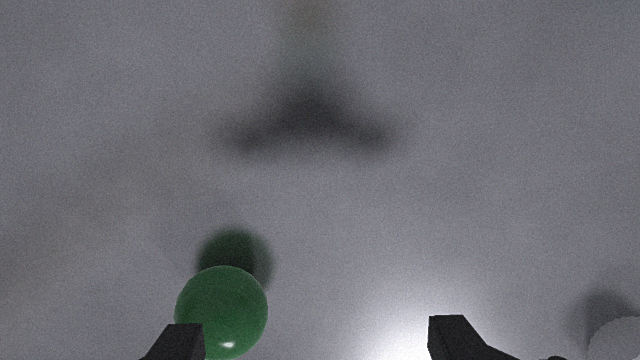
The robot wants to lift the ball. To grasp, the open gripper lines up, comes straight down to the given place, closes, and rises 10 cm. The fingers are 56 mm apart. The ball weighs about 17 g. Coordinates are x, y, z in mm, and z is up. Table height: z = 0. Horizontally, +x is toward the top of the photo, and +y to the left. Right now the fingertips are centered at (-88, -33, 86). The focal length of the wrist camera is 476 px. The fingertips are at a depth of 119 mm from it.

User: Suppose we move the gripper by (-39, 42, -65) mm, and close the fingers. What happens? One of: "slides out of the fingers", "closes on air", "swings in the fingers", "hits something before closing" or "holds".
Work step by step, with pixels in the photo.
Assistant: Open fingertips: (139, 319) and (278, 315)
Their height above the table: 21 mm
Way in: clear.
The fingers overlap it by 17 mm from their tips.
Width at the pads: 36 mm
Once gripped, the pads press on it about 10° from head-on.
Weight: about 17 g
Center of mass: (221, 312), 1 mm horizontally from the middle of where it's gripped
The pads can hold that.
Answer: holds

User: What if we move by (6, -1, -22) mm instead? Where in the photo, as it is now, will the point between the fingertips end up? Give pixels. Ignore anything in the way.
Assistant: (317, 271)

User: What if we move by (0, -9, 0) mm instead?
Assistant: (350, 334)

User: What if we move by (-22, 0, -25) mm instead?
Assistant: (315, 343)

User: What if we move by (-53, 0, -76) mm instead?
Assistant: (313, 327)
